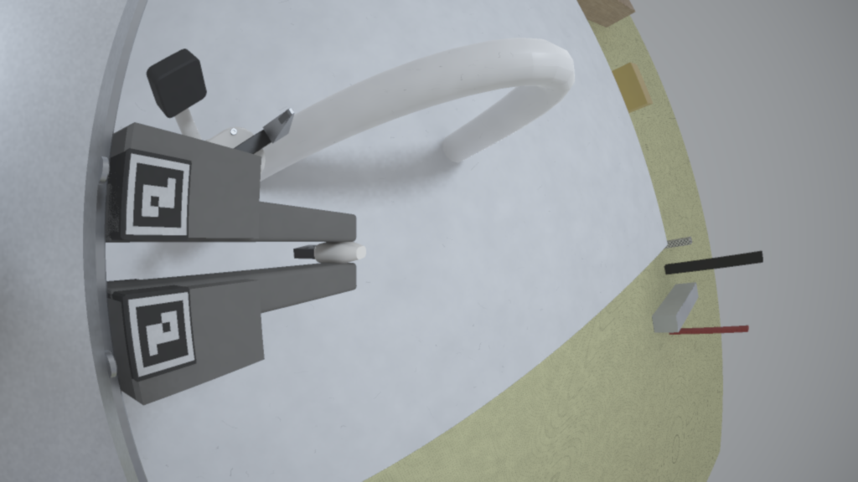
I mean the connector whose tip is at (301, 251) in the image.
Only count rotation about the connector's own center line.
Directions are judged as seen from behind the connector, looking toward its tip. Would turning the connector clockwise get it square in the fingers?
Yes

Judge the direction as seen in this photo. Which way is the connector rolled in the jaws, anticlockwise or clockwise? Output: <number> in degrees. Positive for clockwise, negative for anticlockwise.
-8

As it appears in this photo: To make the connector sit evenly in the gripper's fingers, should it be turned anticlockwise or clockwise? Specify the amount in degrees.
8 degrees clockwise
